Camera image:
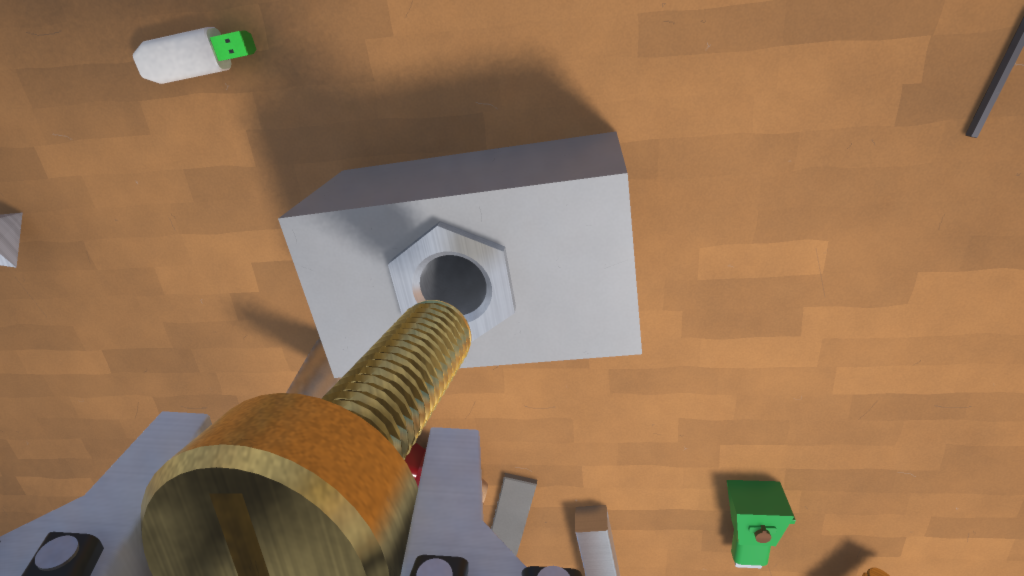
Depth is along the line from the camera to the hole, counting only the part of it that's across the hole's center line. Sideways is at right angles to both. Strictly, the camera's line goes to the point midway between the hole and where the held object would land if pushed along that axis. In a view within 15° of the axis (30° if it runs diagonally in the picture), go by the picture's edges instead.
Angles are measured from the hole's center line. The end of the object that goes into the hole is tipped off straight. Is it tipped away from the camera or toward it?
away

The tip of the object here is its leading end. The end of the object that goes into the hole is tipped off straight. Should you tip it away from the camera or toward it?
toward

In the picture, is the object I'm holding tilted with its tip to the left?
No

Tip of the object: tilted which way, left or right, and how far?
7° to the right

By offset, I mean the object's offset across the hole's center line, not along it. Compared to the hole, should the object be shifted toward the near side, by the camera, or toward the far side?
Toward the far side, 2 mm.

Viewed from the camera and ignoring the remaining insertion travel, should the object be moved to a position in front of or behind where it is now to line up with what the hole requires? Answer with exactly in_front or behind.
behind

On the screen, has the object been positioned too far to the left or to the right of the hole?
It has been positioned too far to the right.
